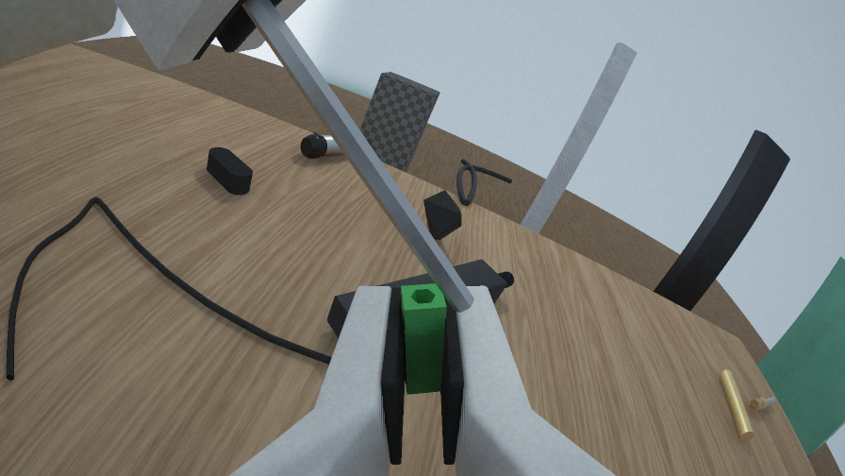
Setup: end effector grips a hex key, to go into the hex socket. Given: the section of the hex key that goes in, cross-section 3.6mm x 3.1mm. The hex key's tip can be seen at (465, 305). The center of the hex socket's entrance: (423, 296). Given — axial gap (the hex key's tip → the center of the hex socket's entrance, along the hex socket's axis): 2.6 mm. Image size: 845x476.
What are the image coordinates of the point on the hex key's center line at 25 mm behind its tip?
(369, 167)

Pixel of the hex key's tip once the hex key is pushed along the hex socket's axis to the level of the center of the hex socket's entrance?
(463, 318)

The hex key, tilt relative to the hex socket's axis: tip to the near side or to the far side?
near side

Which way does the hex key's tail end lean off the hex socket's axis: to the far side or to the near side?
far side

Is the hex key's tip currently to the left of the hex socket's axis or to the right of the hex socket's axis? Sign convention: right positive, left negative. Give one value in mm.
7

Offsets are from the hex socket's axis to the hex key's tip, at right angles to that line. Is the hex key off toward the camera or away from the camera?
toward the camera

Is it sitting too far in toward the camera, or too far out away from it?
Too far in toward the camera

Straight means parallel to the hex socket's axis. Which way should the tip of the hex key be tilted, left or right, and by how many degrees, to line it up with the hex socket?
Left, 34 degrees

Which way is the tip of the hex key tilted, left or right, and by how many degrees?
Right, 34 degrees
